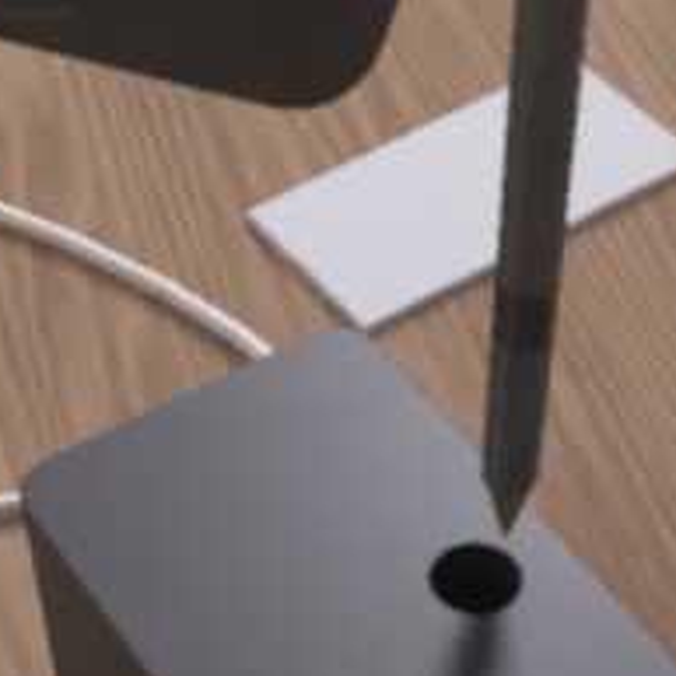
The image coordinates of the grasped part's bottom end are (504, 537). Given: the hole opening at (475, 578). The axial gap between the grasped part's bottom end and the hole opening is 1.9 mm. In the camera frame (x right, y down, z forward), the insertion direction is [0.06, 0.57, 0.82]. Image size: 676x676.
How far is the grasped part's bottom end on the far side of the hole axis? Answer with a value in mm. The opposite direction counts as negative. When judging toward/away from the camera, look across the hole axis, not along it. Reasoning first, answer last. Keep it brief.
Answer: Lower end at (504, 537), hole at (475, 578)
Gap along the axis ≈ 1.9 mm
Pushed straight in, it lands at (503, 546)
Its miss has a component of 34.7 px away from the camera
Scale that way ≈ 5.98 px/mm
Offset = 34.7 / 5.98 = 5.8 mm
Answer: 5.8
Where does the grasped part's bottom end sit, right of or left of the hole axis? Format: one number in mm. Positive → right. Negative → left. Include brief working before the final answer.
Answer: Lower end at (504, 537), hole at (475, 578)
Gap along the axis ≈ 1.9 mm
Pushed straight in, it lands at (503, 546)
Its miss has a component of 24.1 px right
Scale that way ≈ 7.8 px/mm
Offset = 24.1 / 7.8 = 3.1 mm
Answer: 3.1
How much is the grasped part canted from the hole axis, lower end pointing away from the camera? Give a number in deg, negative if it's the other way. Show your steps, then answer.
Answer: Lower end at (504, 537)
50 mm back along its center line: (532, 227)
If it were straight, that would be at (541, 238)
The difference has a component of 10.5 px away from the camera
At about 6.27 px/mm, that's 10.5 / 6.27 = 1.7 mm
Its back end leans asin(1.7 / 50) = 2° that way, so its lower end points towards the camera
Answer: -2
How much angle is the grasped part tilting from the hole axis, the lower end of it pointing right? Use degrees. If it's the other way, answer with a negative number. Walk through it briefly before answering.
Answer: Lower end at (504, 537)
50 mm back along its center line: (532, 227)
If it were straight, that would be at (541, 238)
The difference has a component of 10.8 px left
At about 9.35 px/mm, that's 10.8 / 9.35 = 1.2 mm
Its back end leans asin(1.2 / 50) = 1° that way, so its lower end points right
Answer: 1
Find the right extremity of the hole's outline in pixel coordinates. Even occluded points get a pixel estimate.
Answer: (523, 583)
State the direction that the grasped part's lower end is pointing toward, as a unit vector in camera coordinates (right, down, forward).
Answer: [0.08, 0.60, 0.80]
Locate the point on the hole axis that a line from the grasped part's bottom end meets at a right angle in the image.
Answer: (476, 569)
